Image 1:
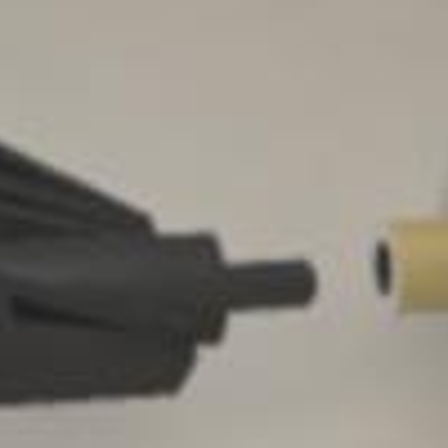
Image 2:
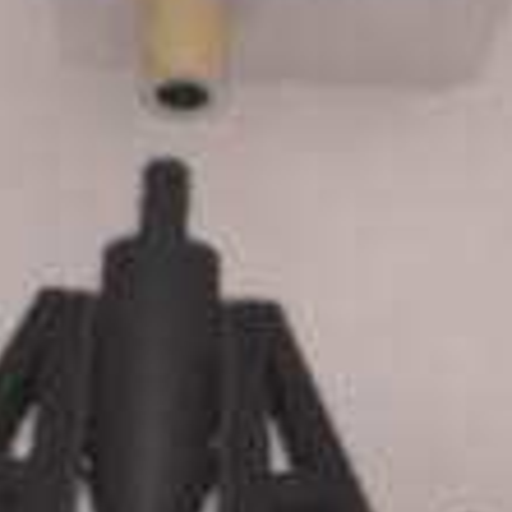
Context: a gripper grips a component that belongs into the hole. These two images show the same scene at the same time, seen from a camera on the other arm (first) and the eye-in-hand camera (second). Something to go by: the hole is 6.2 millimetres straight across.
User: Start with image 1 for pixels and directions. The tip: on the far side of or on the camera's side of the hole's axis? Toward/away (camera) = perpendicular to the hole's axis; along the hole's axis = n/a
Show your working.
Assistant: Image 1: tip at (312, 282), hole at (384, 268)
Image 2: tip at (167, 164), hole at (182, 96)
Let g be the gap along the axis, d the offset away from image 1's camera, and s the offset downward in image 1
s ≈ 1.1 mm
In image 1 it looks 7.8 mm out along the axis: 0.95 g + 0.32 d = 7.8
In image 2 it looks -1.3 mm across the axis (right is positive): -0.78 d + 0.63 s = -1.3
Solving: g = 7.3 mm, d = 2.6 mm
=> far side

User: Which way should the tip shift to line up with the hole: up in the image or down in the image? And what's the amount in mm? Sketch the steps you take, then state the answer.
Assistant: Tip at (312, 282), hole at (384, 268)
Gap along the axis ≈ 7.3 mm
Pushed straight in, it lands at (377, 278)
Its miss has a component of 10.1 px down in the image
Scale that way ≈ 9.25 px/mm
Offset = 10.1 / 9.25 = 1.1 mm
=> 1.1 mm up
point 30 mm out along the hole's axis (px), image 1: (110, 284)
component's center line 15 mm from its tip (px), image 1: (177, 291)
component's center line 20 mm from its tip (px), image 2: (156, 339)
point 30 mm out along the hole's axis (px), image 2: (169, 357)
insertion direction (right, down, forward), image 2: [0.05, -0.83, 0.55]
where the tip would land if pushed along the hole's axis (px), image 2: (170, 107)
